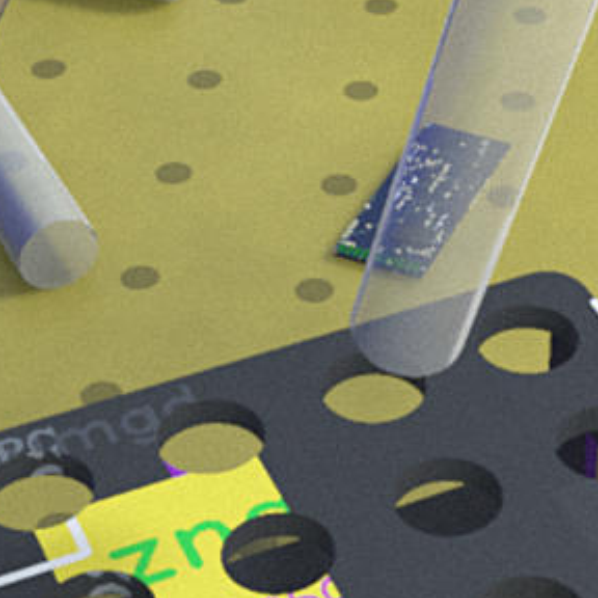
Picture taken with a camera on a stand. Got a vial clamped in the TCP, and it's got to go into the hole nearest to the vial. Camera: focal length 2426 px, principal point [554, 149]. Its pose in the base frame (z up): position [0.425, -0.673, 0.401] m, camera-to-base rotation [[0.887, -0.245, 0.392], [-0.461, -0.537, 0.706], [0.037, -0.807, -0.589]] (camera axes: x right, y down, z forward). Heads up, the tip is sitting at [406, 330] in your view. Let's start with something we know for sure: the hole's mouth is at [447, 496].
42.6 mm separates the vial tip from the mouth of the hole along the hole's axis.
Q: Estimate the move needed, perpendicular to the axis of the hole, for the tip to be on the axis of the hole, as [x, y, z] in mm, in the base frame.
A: [8.3, -0.1, 0.0]
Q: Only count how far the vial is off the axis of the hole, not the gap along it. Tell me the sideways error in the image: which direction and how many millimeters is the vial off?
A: Left, 7.6 mm
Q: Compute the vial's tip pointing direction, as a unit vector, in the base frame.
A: [-0.07, 0.32, -0.94]
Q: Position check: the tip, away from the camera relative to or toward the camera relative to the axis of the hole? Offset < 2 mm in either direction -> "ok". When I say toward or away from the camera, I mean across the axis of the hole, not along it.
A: Toward
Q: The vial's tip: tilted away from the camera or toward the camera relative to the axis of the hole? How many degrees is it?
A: 16° away
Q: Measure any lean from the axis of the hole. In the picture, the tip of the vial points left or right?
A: left
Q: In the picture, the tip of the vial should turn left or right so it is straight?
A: right
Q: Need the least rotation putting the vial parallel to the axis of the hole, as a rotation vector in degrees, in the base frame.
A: [-19, -4, 0]
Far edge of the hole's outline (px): [447, 457]
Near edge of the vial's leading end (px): [402, 374]
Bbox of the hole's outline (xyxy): [391, 457, 503, 536]
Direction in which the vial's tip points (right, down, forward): [-0.24, 0.61, 0.76]
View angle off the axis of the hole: 46°
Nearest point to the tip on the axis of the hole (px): [450, 317]
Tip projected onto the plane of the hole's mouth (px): [406, 510]
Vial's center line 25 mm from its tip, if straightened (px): [406, 214]
